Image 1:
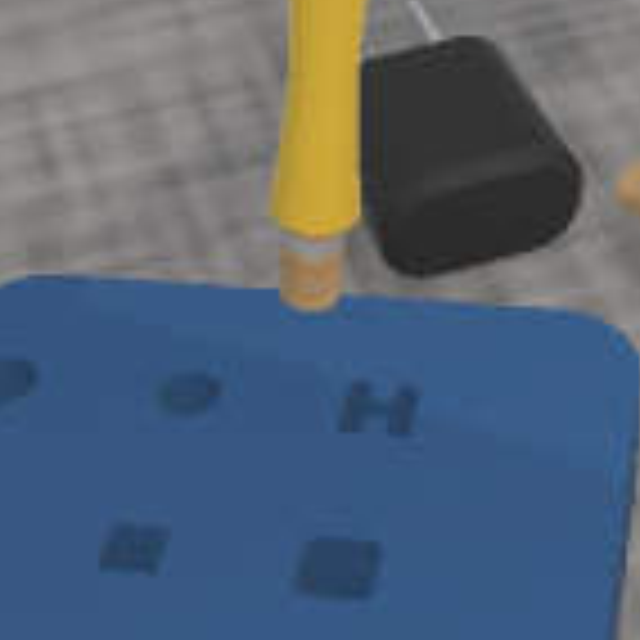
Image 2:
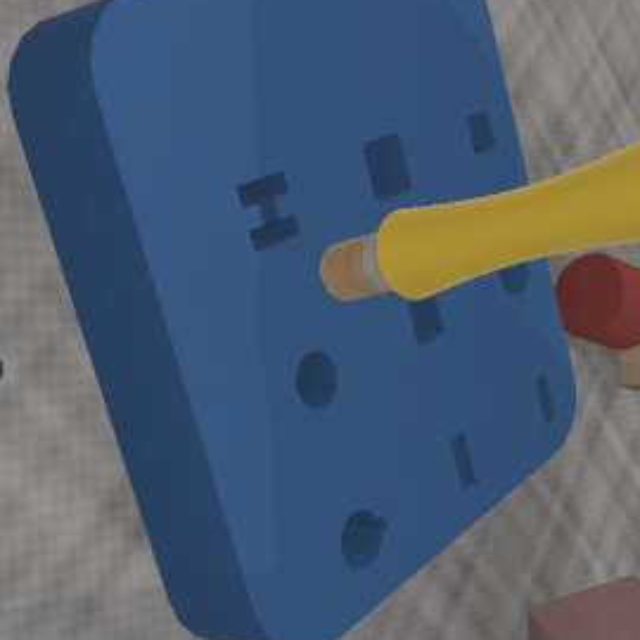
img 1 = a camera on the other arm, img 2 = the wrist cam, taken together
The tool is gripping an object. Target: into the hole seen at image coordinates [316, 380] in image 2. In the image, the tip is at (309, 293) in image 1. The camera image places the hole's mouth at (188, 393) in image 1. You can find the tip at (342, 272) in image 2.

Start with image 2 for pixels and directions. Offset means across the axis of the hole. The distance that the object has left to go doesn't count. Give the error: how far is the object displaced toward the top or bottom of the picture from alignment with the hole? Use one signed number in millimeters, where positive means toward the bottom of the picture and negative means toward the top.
-12.0 mm
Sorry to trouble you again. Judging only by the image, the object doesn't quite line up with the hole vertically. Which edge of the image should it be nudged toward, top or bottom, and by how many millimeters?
Bottom, 12.0 mm
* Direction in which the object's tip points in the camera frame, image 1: [-0.07, 0.75, 0.65]
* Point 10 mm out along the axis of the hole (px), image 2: (380, 378)
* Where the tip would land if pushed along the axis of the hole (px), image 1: (319, 379)
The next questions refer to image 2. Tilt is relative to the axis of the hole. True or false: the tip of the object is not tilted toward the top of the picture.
True
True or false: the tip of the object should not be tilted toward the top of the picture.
False
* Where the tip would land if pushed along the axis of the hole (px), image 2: (263, 280)
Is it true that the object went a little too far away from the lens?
No
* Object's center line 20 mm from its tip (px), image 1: (319, 130)
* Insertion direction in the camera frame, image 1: [0.06, 0.71, 0.70]
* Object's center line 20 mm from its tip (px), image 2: (475, 237)
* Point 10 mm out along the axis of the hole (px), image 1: (176, 324)
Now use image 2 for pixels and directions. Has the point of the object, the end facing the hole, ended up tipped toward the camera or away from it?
Away from it
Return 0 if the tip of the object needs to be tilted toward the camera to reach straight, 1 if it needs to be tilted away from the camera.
0
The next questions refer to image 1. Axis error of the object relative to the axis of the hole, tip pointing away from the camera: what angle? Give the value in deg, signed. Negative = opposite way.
-2
